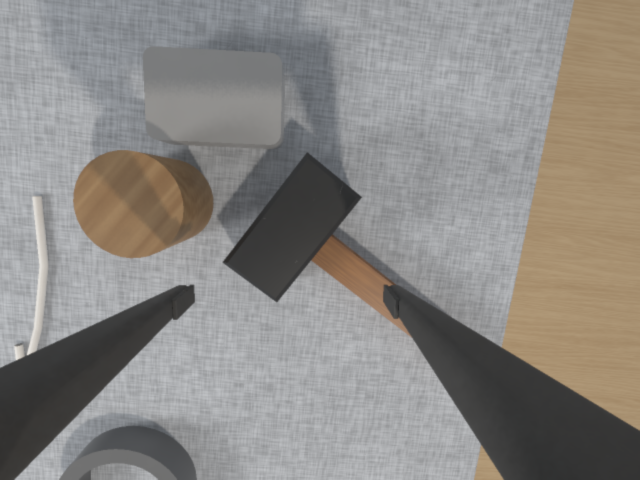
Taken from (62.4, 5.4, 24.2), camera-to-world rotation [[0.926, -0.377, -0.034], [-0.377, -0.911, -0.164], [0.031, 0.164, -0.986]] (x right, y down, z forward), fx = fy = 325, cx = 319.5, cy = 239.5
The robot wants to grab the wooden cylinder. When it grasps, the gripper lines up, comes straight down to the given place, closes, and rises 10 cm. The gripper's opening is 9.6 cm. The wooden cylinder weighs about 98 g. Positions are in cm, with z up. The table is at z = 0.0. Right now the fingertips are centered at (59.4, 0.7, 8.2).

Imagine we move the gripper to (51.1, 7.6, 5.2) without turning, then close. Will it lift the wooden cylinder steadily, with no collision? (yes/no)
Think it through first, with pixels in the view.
Open fingertips: (29, 223) and (198, 224)
Their height above the table: 5.2 cm
Way in: clear.
The fingers overlap it by 0.6 cm from their tips.
Width at the pads: 5.7 cm
Once gripped, the pads press on it about 15° from head-on.
Weight: about 98 g
Center of mass: (153, 202), 1.1 cm horizontally from the middle of where it's gripped
The pads can hold that.
Answer: yes

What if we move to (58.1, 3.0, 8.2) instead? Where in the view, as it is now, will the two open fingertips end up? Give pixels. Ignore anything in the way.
(152, 262) and (345, 262)

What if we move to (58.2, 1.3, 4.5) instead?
(193, 272) and (348, 272)

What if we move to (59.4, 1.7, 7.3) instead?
(193, 271) and (372, 271)

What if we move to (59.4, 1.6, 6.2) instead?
(200, 267) and (369, 267)

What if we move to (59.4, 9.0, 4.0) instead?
(158, 147) and (320, 149)

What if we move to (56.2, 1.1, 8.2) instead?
(135, 310) and (324, 309)

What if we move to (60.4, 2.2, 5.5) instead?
(217, 249) and (381, 249)

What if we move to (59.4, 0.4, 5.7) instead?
(212, 285) and (375, 284)
